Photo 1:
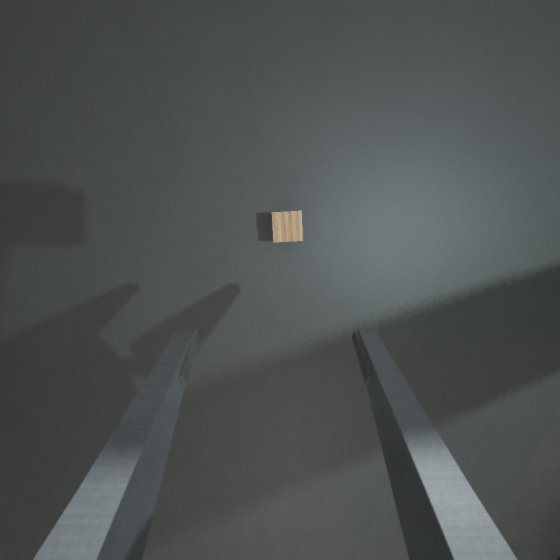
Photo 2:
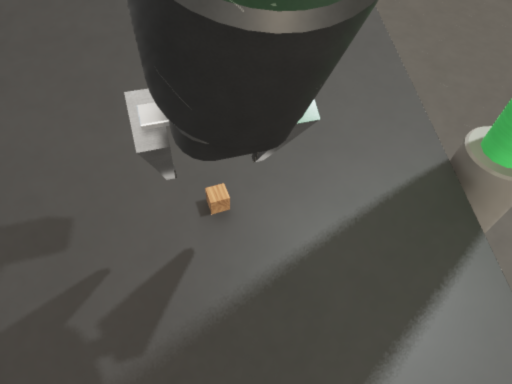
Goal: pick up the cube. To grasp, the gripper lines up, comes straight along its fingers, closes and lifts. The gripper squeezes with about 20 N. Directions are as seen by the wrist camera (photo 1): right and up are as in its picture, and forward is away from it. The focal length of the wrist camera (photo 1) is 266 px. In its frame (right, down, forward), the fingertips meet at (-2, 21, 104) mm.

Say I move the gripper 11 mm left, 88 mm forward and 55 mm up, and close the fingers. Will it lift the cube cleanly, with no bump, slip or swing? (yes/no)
yes
